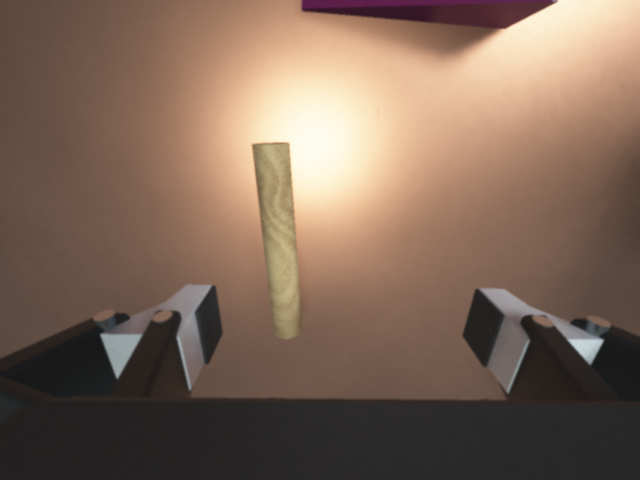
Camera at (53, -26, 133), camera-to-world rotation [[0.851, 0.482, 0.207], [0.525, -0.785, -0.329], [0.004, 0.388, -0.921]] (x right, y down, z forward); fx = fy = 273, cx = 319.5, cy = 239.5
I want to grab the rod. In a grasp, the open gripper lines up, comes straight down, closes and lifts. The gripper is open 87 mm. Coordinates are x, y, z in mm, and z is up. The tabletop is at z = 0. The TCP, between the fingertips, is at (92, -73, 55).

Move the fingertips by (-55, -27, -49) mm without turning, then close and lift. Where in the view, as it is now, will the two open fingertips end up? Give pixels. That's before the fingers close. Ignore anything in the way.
(129, 240) and (302, 243)

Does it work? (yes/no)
yes

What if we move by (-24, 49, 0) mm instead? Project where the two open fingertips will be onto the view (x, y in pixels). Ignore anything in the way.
(211, 143) and (528, 149)

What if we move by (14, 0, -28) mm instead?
(269, 284) and (459, 286)

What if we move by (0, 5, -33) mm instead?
(249, 255) and (439, 258)

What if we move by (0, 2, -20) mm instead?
(238, 276) and (448, 278)

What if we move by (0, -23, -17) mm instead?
(211, 322) and (412, 324)

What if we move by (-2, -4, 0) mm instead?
(209, 314) and (455, 317)

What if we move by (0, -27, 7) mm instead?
(183, 373) and (425, 376)

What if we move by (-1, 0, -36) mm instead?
(244, 261) and (428, 264)
